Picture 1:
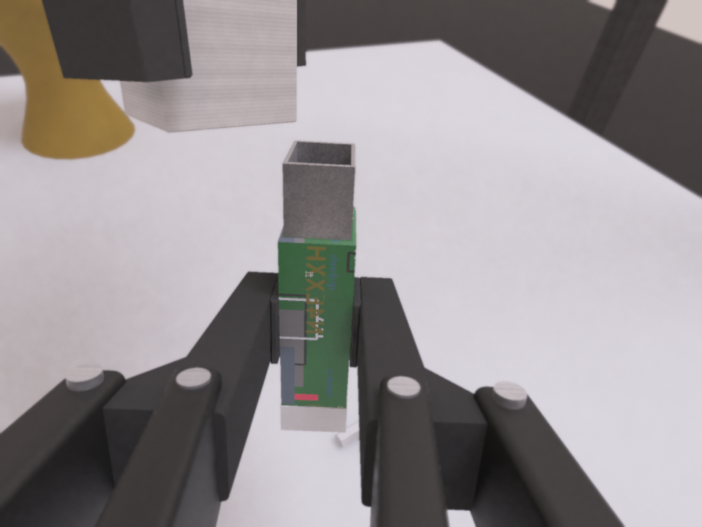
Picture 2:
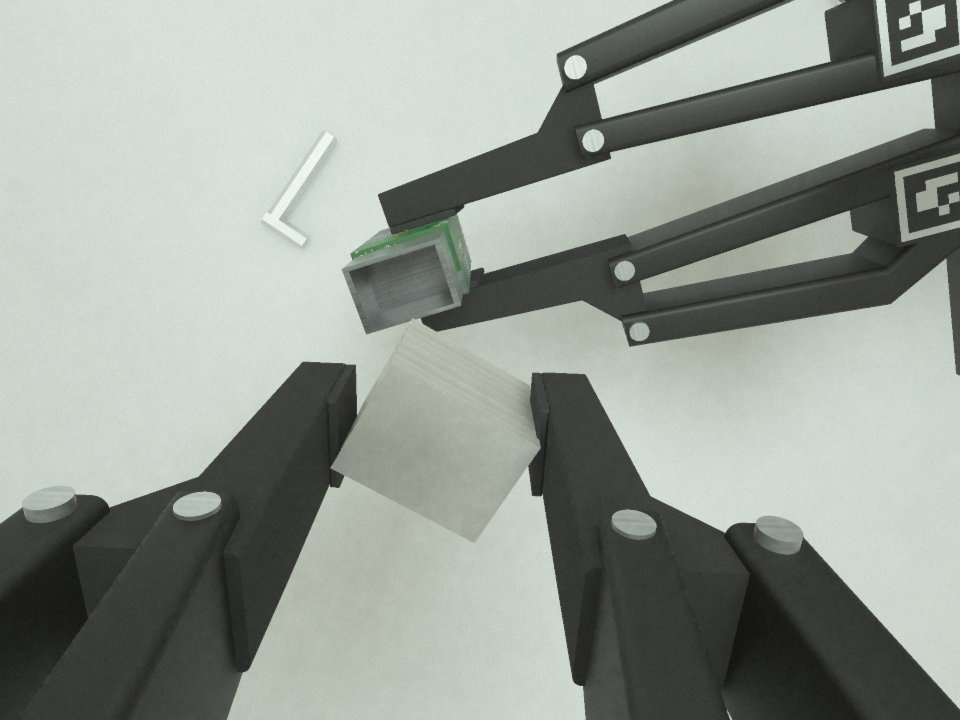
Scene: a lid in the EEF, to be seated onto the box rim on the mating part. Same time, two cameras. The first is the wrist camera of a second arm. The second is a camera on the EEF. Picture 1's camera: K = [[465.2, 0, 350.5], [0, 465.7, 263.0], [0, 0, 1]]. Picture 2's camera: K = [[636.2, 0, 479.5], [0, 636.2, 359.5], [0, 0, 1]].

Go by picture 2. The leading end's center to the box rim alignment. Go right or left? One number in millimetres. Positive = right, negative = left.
-14.1
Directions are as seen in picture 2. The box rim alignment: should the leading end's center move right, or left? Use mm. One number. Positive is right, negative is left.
-14.1
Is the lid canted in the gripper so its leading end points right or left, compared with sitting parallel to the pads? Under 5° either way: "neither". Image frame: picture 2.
neither
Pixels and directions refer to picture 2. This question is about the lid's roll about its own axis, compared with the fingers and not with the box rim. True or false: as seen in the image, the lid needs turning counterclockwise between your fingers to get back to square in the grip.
True
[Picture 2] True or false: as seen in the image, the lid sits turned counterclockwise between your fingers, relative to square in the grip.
False
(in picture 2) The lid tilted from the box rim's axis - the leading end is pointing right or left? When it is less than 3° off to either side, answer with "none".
none
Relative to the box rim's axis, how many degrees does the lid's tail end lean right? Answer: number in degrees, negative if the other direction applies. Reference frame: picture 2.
-1
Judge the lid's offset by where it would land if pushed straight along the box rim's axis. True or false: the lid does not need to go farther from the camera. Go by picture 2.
True
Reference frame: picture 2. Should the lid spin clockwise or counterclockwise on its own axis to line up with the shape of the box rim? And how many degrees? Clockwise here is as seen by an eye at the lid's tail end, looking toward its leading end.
Counterclockwise, 48°
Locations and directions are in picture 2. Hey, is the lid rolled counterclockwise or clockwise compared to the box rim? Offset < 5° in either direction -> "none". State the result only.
Clockwise
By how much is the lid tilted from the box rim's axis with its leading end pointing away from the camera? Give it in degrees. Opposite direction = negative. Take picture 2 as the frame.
-1
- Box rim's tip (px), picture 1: (322, 152)
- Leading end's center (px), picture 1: (212, 119)
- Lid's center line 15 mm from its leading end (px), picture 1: (205, 33)
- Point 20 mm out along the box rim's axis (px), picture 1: (324, 45)
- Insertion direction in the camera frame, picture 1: [-0.05, 0.89, 0.45]
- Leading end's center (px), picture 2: (446, 393)
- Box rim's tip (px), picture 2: (401, 287)
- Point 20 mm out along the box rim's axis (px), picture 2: (388, 311)
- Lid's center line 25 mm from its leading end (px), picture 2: (436, 450)
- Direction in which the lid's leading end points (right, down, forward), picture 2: [0.02, -0.31, 0.95]
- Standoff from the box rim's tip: 6.0 mm
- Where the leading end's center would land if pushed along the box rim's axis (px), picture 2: (447, 382)
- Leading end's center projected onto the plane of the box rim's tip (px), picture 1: (214, 149)
